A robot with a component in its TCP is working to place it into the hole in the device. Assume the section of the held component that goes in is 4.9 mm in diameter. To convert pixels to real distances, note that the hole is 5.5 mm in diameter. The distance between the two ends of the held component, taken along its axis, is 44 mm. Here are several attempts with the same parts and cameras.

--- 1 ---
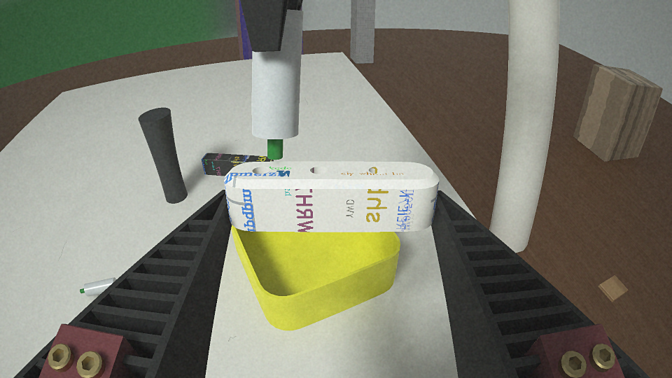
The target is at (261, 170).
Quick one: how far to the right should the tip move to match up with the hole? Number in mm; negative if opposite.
-4
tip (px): (275, 157)
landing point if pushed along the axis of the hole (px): (275, 161)
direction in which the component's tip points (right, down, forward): [-0.06, 0.91, 0.40]

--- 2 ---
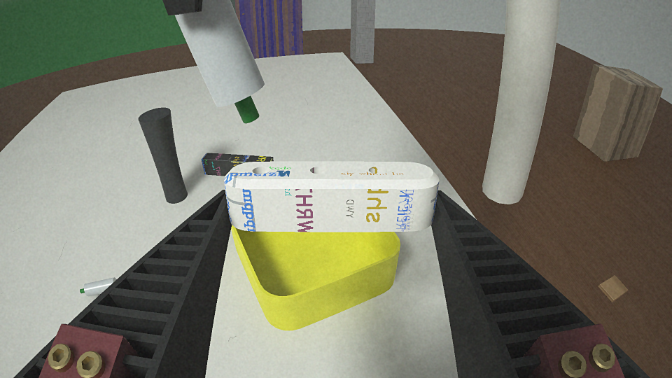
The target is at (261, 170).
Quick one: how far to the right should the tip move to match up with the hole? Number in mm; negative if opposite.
2
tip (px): (251, 119)
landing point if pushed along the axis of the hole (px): (255, 174)
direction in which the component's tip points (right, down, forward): [0.30, 0.79, 0.54]

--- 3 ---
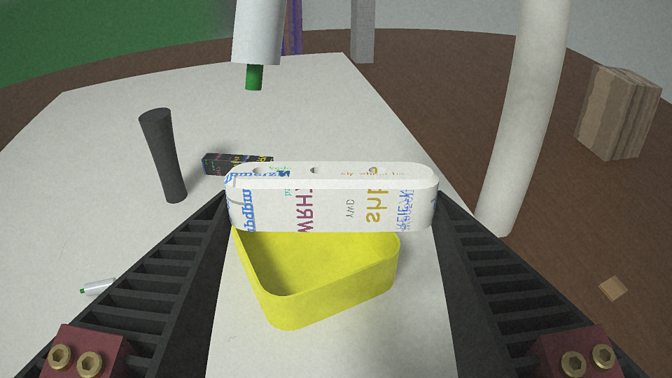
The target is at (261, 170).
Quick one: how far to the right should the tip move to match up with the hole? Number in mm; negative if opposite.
1
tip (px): (253, 89)
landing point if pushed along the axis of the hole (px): (258, 162)
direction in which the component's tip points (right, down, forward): [-0.12, 0.92, 0.36]

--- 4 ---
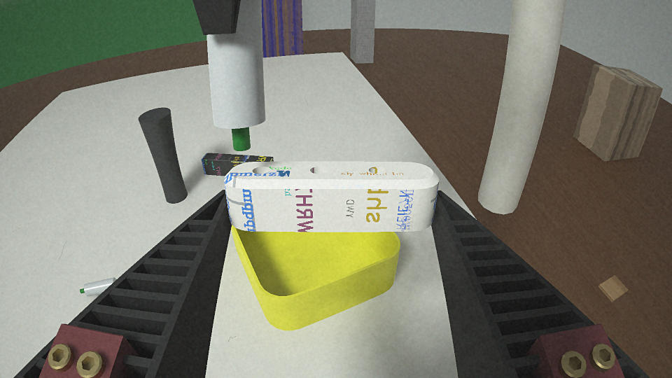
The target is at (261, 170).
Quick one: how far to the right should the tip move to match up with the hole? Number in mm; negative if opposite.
5
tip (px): (242, 148)
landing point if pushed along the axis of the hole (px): (244, 176)
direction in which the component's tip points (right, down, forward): [-0.01, 0.90, 0.44]

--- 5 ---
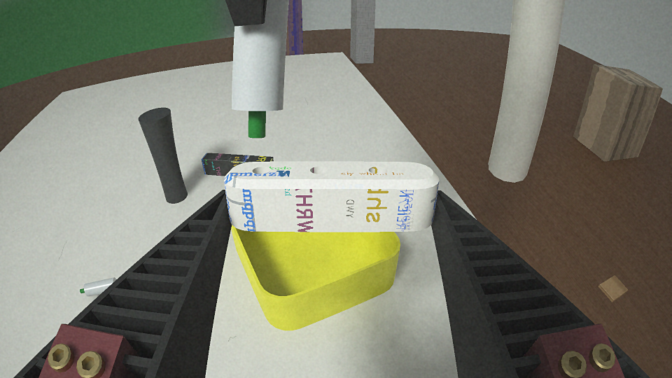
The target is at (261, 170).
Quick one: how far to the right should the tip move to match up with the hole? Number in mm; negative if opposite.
1
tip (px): (256, 137)
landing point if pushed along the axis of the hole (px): (259, 174)
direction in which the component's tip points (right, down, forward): [-0.06, 0.96, 0.29]

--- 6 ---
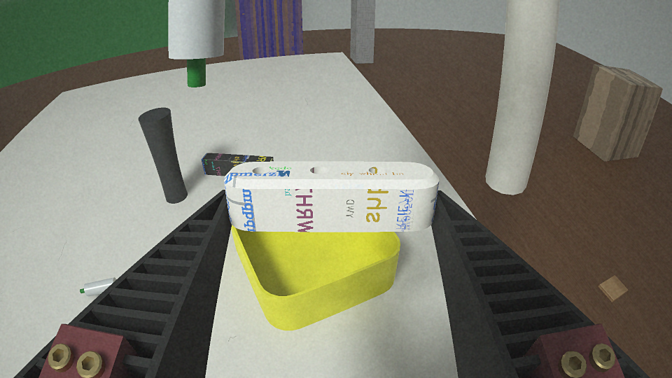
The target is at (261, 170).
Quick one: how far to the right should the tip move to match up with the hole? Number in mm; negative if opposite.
16
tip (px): (196, 85)
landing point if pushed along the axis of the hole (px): (208, 182)
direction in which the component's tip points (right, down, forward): [-0.08, 0.89, 0.45]

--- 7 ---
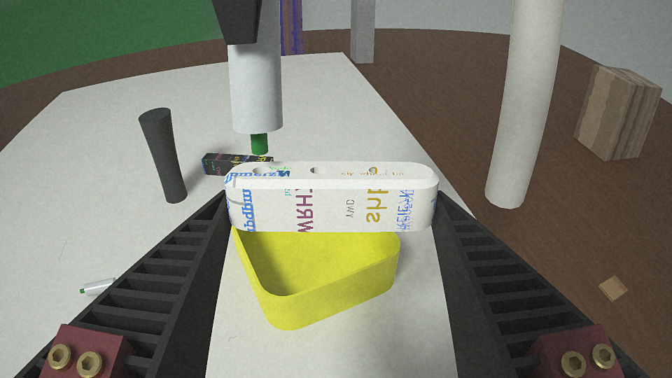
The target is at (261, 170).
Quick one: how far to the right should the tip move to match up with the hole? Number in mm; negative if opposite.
0
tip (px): (260, 152)
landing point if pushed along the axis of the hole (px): (261, 170)
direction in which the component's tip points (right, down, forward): [-0.01, 0.90, 0.44]

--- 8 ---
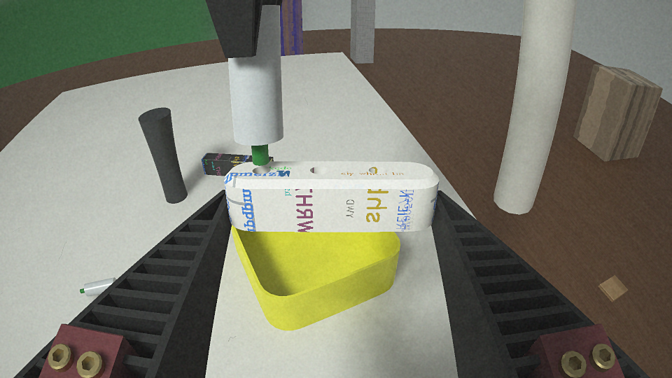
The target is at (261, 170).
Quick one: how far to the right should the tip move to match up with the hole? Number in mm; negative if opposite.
0
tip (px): (260, 162)
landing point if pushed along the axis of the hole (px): (261, 170)
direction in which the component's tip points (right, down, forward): [-0.01, 0.90, 0.44]
